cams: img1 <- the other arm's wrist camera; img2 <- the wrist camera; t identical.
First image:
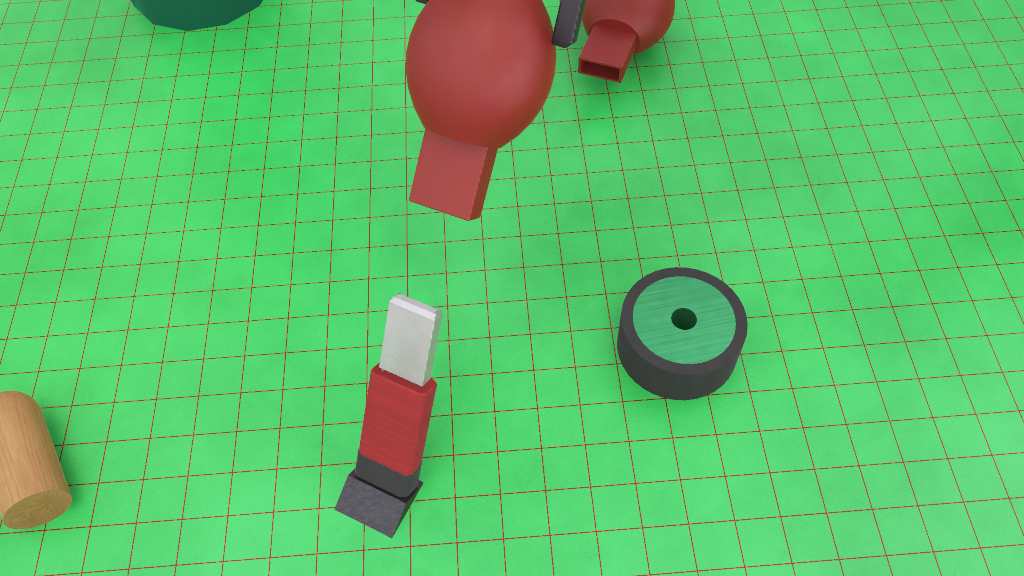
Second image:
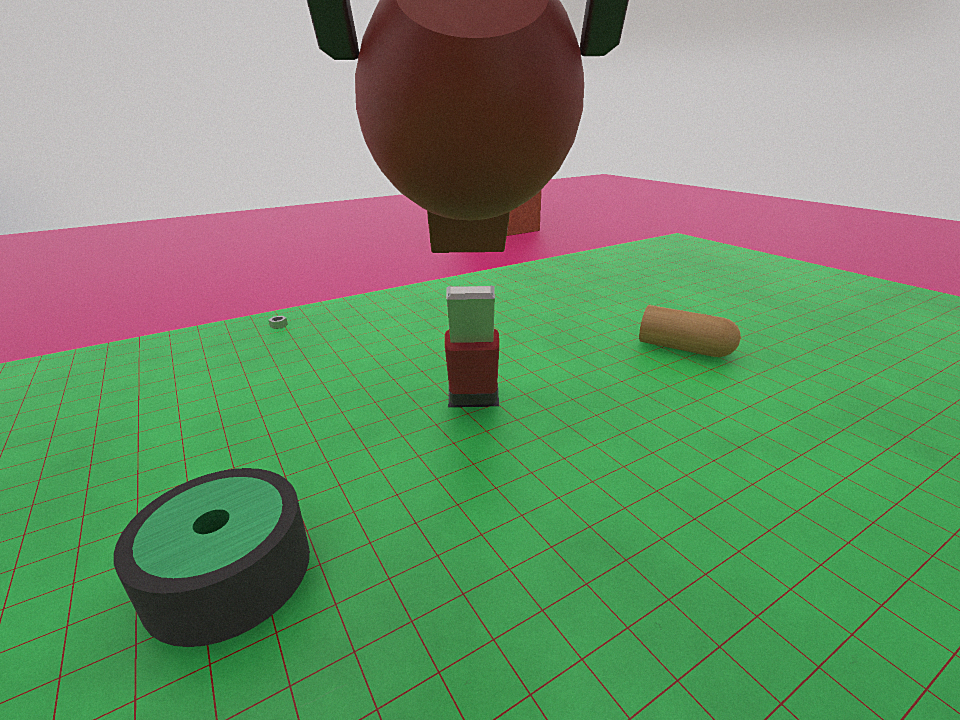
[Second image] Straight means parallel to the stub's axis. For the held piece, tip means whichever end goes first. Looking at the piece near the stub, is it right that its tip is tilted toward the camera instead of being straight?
No

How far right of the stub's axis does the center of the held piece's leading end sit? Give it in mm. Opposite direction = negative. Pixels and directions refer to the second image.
-0.5

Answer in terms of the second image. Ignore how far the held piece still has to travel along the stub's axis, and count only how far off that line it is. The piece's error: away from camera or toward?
Toward the camera.

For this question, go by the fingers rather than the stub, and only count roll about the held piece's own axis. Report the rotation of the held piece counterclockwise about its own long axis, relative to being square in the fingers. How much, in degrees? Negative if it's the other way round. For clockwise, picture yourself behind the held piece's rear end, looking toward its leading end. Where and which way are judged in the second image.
+1

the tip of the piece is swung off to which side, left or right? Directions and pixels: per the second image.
left

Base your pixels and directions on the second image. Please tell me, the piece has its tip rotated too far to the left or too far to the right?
Too far to the left.

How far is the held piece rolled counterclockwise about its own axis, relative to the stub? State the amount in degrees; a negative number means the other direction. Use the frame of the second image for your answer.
+1

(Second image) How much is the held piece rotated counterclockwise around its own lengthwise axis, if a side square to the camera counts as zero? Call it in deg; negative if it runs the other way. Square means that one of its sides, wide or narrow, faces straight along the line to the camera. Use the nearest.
+3
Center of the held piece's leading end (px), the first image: (444, 209)
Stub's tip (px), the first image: (416, 303)
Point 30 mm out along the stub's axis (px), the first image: (431, 219)
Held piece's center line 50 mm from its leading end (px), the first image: (484, 46)
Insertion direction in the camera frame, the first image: [-0.20, 0.85, 0.48]
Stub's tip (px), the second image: (470, 289)
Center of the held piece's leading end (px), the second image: (467, 238)
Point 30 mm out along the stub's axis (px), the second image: (468, 222)
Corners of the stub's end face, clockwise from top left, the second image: (448, 285), (492, 284), (493, 294), (447, 295)
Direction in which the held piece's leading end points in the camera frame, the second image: [-0.03, 0.34, 0.94]
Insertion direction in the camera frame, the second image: [0.00, 0.54, 0.84]
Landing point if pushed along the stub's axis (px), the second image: (469, 306)
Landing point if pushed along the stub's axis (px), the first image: (429, 294)

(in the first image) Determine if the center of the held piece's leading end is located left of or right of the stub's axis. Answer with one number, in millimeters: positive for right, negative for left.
+3.4

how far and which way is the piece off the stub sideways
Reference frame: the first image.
3.4 mm right
